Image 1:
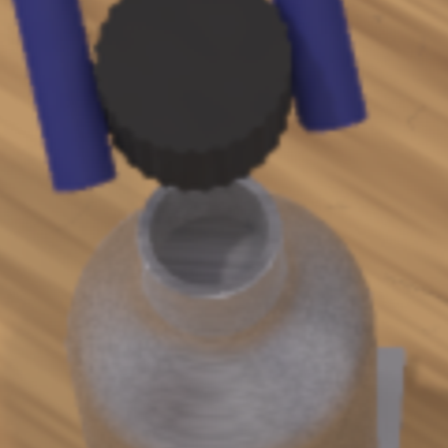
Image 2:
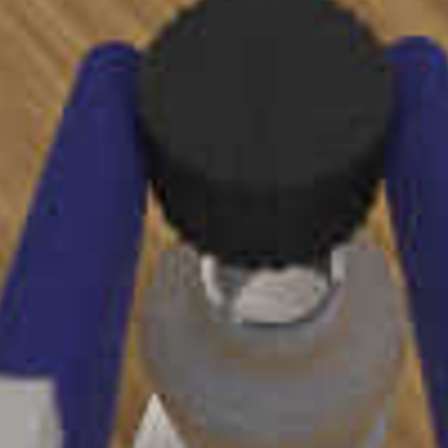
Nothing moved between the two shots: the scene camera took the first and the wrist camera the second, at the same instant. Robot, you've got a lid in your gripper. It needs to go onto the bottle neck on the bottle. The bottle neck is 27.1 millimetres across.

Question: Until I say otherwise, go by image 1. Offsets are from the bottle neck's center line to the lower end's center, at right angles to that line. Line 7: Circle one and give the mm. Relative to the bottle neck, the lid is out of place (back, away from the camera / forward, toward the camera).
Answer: Back, away from the camera, 1.5 mm

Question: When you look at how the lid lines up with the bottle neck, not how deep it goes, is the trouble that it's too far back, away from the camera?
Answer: Yes

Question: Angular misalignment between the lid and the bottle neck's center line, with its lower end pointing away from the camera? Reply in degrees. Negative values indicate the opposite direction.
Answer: 9.8

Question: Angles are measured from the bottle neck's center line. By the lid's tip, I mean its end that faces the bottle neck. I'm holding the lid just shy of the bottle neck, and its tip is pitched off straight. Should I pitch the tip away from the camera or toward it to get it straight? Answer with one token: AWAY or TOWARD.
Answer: TOWARD
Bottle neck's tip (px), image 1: (208, 230)
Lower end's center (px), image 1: (196, 99)
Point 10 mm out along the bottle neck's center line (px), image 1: (205, 205)
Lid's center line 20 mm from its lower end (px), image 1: (192, 60)
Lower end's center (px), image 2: (265, 171)
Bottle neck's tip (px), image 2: (272, 265)
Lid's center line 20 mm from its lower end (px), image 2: (266, 85)
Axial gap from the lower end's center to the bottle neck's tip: 47.3 mm
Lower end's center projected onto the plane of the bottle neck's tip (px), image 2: (268, 272)
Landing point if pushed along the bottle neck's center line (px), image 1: (211, 222)

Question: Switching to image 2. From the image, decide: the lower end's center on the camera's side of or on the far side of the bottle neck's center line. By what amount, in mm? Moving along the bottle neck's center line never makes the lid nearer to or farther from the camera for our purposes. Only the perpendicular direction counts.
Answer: Camera's side, 1.5 mm

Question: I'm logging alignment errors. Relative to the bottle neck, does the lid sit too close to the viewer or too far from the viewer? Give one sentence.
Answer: It sits too close to the viewer.
